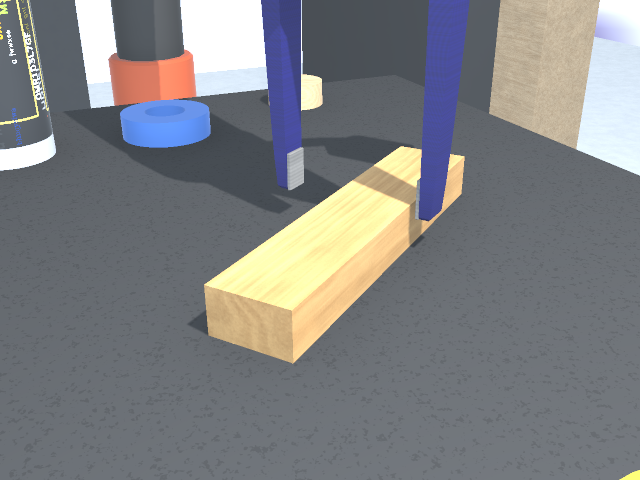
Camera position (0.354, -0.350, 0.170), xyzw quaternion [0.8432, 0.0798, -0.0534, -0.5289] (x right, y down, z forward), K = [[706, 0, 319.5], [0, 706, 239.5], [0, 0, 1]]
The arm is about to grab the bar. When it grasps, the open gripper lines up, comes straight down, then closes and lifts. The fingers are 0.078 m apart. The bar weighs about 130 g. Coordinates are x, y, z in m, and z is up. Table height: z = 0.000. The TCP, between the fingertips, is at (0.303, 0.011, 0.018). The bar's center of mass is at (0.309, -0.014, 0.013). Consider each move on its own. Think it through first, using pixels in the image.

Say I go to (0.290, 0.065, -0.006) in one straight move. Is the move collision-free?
Path of the gripper's tip: (356, 200) to (347, 202)
Height above the table: 0.018 m to -0.006 m
After 0.009 m, a finger hits the bar at (413, 201).
Answer: No.

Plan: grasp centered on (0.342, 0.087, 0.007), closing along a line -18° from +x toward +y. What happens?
Open fingertips: (376, 166) and (490, 186)
Their height above the table: 0.007 m
Way in: clear.
The fingers overlap it by 0.018 m from their tips.
Width at the pads: 0.042 m
Once gripped, the pads press on it head-on.
Weight: about 130 g
Center of mass: (359, 229), 0.103 m horizontally from the middle of where it's gripped
The pads can hold that.
Answer: It's held firmly, and lifts cleanly.

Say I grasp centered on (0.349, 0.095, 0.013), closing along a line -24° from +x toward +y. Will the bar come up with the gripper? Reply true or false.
Open fingertips: (392, 154) and (501, 176)
Their height above the table: 0.013 m
Way in: clear.
Between the pads: nothing. They close 0.004 m to the side of it.
Answer: false

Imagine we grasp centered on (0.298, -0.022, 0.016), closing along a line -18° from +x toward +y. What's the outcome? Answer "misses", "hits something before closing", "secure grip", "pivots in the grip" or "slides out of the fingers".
Open fingertips: (272, 214) and (405, 244)
Their height above the table: 0.016 m
Way in: clear.
The fingers overlap it by 0.009 m from their tips.
Width at the pads: 0.042 m
Once gripped, the pads press on it head-on.
Weight: about 130 g
Center of mass: (359, 229), 0.011 m horizontally from the middle of where it's gripped
The pads can hold that.
Answer: secure grip

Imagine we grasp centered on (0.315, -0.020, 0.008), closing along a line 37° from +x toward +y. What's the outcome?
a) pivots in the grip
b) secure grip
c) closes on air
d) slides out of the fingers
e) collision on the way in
Open fingertips: (301, 257) and (432, 228)
Their height above the table: 0.008 m
Way in: a finger hits the bar at (303, 233).
Answer: e

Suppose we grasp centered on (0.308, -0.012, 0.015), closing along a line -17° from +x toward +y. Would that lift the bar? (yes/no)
Open fingertips: (295, 210) and (429, 239)
Their height above the table: 0.015 m
Way in: clear.
The fingers overlap it by 0.010 m from their tips.
Width at the pads: 0.042 m
Once gripped, the pads press on it head-on.
Weight: about 130 g
Center of mass: (359, 229), 0.002 m horizontally from the middle of where it's gripped
The pads can hold that.
Answer: yes

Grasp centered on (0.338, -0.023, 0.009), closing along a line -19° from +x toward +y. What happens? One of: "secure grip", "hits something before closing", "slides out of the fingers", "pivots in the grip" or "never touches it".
Open fingertips: (346, 231) and (488, 264)
Their height above the table: 0.009 m
Way in: a finger hits the bar at (338, 208).
Answer: hits something before closing

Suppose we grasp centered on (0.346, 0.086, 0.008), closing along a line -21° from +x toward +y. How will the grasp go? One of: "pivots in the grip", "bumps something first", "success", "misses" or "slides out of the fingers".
Open fingertips: (385, 165) and (497, 187)
Their height above the table: 0.008 m
Way in: clear.
The fingers overlap it by 0.017 m from their tips.
Width at the pads: 0.042 m
Once gripped, the pads press on it head-on.
Weight: about 130 g
Center of mass: (359, 229), 0.103 m horizontally from the middle of where it's gripped
The pads can hold that.
Answer: success
